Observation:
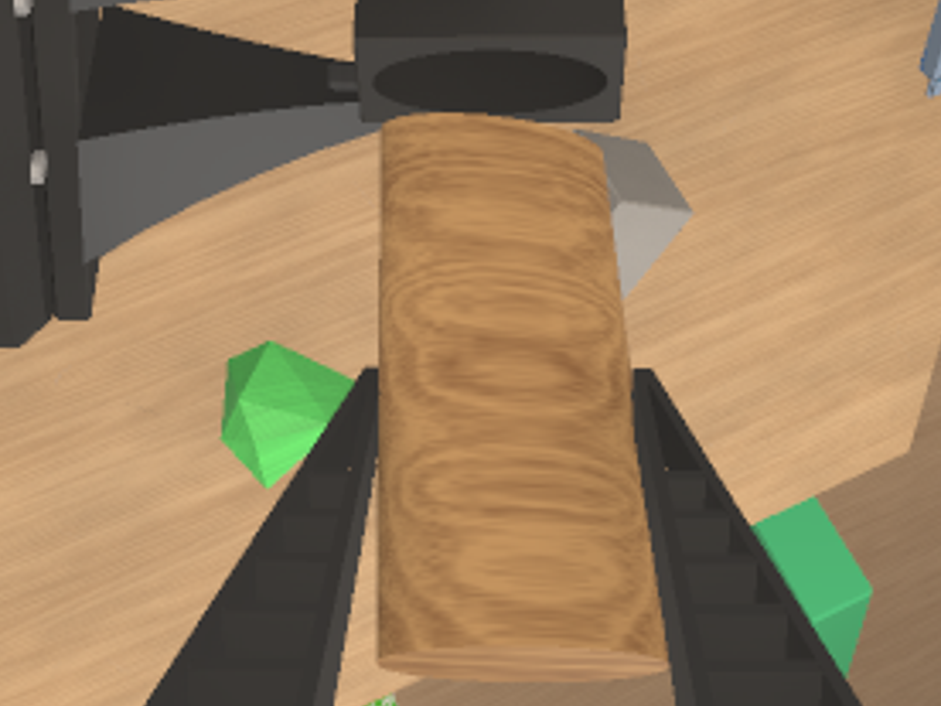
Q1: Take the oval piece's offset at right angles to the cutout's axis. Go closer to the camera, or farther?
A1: Closer.

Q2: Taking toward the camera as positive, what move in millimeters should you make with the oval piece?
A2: 3 mm

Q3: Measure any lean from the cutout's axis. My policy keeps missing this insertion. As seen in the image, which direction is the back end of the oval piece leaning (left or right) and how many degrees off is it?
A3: Right, 3 degrees

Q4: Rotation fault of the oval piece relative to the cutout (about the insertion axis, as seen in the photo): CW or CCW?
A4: CW

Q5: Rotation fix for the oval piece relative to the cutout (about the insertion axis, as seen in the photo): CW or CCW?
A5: CCW

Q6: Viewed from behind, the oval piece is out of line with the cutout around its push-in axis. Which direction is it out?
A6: Clockwise

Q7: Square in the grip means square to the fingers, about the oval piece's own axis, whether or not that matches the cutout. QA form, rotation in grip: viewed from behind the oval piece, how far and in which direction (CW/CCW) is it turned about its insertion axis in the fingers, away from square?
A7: 17° CW

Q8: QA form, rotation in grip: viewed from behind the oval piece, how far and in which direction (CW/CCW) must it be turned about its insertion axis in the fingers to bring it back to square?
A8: 17° CCW

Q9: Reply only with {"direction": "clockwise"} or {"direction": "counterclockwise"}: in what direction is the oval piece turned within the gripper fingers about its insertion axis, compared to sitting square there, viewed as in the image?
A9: {"direction": "clockwise"}

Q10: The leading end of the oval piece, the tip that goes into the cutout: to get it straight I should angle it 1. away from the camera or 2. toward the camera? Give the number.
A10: 1

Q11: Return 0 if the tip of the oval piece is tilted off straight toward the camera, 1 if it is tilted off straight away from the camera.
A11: 0

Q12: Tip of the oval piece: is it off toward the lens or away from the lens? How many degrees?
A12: Toward the lens, 4°
